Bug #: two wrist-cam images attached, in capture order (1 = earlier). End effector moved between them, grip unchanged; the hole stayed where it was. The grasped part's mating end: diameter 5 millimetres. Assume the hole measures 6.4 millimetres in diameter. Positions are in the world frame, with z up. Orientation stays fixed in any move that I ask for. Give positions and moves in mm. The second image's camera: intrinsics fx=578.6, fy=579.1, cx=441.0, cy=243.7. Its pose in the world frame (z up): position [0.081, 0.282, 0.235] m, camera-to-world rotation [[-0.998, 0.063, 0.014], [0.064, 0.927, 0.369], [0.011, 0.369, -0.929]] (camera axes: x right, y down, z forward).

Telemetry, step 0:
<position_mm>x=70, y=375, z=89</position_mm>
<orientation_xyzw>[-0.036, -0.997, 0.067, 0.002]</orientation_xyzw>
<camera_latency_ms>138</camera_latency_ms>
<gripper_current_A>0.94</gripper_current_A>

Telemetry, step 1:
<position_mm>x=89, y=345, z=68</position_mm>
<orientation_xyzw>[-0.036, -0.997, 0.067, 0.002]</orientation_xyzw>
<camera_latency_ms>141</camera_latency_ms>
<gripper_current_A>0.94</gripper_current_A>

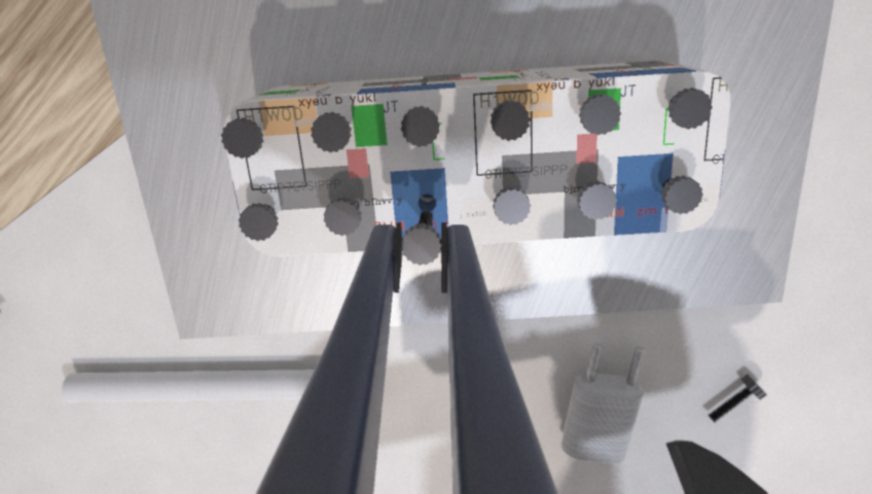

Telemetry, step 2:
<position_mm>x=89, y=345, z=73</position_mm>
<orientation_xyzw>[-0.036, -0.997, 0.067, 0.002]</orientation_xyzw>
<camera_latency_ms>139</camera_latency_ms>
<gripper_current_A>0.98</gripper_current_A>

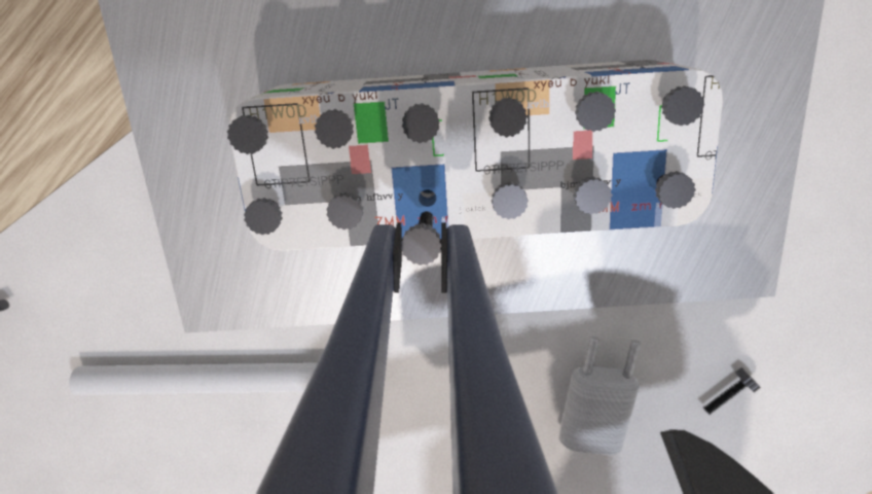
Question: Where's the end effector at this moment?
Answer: x=89, y=345, z=73

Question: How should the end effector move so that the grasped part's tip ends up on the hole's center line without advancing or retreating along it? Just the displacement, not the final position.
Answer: x=0, y=-4, z=0

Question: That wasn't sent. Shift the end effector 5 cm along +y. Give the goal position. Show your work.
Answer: Now at x=89, y=345, z=73
Move by x=0, y=50, z=0
x: 89 + 0 = 89
y: 345 + 50 = 395
z: 73 + 0 = 73
Answer: x=89, y=395, z=73
